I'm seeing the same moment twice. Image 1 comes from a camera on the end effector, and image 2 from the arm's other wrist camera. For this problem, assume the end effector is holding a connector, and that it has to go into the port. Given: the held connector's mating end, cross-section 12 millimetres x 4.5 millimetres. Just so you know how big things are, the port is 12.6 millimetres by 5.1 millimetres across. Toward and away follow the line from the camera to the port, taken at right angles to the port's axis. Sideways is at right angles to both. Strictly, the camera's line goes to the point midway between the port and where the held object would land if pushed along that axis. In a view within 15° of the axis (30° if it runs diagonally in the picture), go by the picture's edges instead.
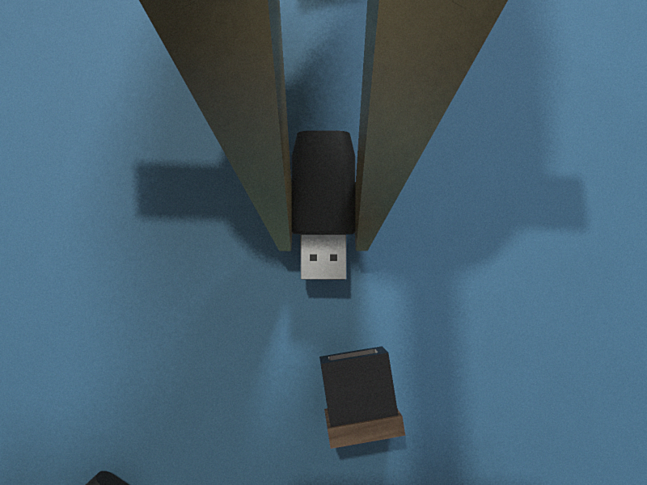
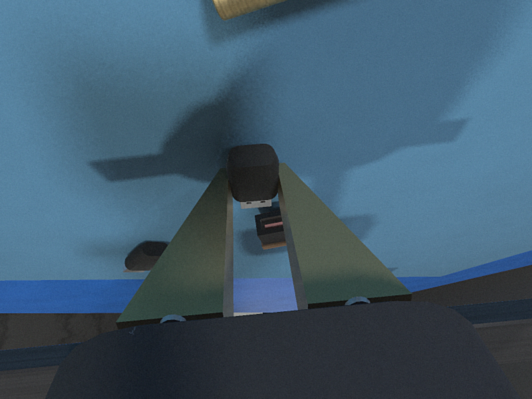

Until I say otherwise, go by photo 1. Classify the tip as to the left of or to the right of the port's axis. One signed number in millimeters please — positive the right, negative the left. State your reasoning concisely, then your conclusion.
Tip at (323, 279), port at (352, 354)
Gap along the axis ≈ 20.3 mm
Pushed straight in, it lands at (335, 355)
Its miss has a component of 17.3 px to the left
Scale that way ≈ 3.82 px/mm
Offset = 17.3 / 3.82 = 4.5 mm
Answer: -4.5
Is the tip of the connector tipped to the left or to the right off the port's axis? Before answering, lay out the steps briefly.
Tip at (323, 279)
30 mm back along its center line: (323, 166)
If it were straight, that would be at (306, 168)
The difference has a component of 17.2 px to the right
At about 3.74 px/mm, that's 17.2 / 3.74 = 4.6 mm
Its back end leans asin(4.6 / 30) = 9° that way, so its tip points to the left
Answer: Left
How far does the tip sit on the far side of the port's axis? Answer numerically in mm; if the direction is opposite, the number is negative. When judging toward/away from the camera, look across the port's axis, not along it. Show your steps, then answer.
Photo 1: tip at (323, 279), port at (352, 354)
Photo 2: tip at (255, 202), port at (275, 221)
Let g be the gap along the axis, d the offset away from photo 1's camera, and s the offset to the right in photo 1
s ≈ -4.5 mm
In photo 1 it looks 20.4 mm out along the axis: 0.98 g + 0.2 d = 20.4
In photo 2 it looks 10.1 mm out along the axis: 0.34 g + 0.89 d - 0.3 s = 10.1
Solving: g = 20.4 mm, d = 2.0 mm
Answer: 2.0
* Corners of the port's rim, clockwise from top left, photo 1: (328, 356), (375, 348), (378, 352), (329, 360)
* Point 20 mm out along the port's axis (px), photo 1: (340, 278)
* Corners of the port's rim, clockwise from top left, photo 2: (260, 219), (288, 213), (290, 224), (261, 230)
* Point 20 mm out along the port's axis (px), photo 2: (267, 206)
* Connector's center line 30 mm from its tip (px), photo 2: (252, 168)
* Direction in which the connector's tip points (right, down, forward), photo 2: [0.01, 0.38, 0.93]
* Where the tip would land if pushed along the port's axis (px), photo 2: (264, 218)
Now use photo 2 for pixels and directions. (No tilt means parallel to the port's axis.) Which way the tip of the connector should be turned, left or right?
It should be turned to the right.
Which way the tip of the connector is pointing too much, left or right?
It points too much to the left.
